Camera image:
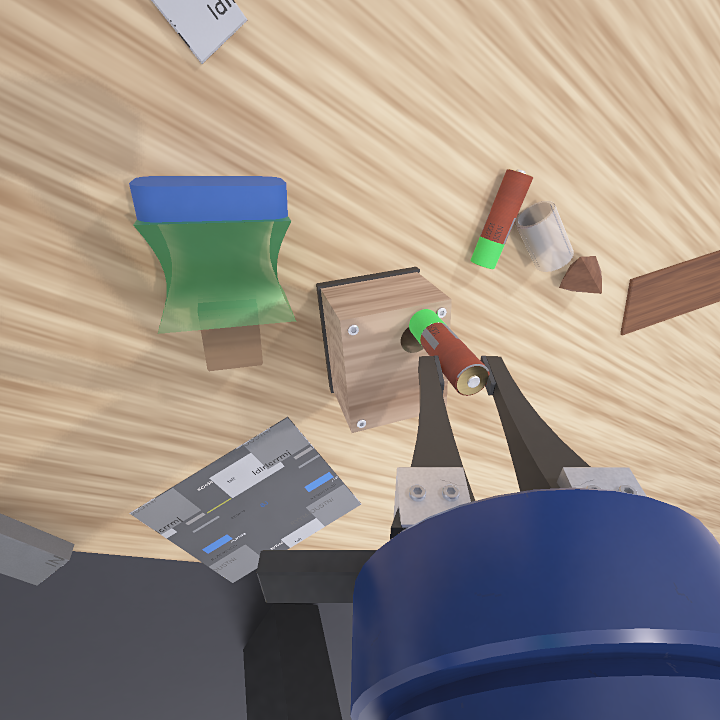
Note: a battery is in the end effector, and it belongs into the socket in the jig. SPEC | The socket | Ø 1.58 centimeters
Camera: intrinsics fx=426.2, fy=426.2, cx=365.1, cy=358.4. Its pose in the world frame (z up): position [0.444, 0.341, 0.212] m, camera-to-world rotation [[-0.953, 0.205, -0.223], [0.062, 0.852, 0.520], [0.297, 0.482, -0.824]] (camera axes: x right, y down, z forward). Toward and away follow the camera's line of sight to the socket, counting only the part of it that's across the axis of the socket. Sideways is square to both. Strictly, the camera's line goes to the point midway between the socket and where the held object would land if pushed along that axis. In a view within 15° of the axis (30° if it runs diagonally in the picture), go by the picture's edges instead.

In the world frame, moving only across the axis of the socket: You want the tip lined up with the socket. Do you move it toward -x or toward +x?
+x

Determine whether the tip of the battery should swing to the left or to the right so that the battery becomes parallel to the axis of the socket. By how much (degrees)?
2.4° left

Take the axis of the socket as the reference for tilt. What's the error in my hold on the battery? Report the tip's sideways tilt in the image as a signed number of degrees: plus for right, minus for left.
2.4°

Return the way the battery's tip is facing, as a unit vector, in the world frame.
[-0.04, -0.02, -1.00]

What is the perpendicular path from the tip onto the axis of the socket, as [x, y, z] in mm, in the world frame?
[3.4, 8.2, 0.0]

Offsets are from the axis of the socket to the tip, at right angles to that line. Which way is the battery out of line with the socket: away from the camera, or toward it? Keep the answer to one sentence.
It is out of line toward the camera.

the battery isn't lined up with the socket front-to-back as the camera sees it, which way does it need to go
back, away from the camera

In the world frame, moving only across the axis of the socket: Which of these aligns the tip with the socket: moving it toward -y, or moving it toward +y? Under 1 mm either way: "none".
+y

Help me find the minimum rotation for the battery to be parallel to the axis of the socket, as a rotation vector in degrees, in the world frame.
[1, -2, 0]
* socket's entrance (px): [415, 338]
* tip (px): [423, 322]
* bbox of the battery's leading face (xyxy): [408, 308, 437, 336]
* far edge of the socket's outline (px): [424, 347]
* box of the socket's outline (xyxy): [400, 323, 430, 352]
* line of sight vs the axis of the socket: 36.3°
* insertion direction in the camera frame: [-0.30, -0.48, 0.82]
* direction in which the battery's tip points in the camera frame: [-0.26, -0.51, 0.82]
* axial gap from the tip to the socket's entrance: 0.8 mm
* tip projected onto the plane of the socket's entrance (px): [422, 321]
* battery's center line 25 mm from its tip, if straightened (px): [447, 346]
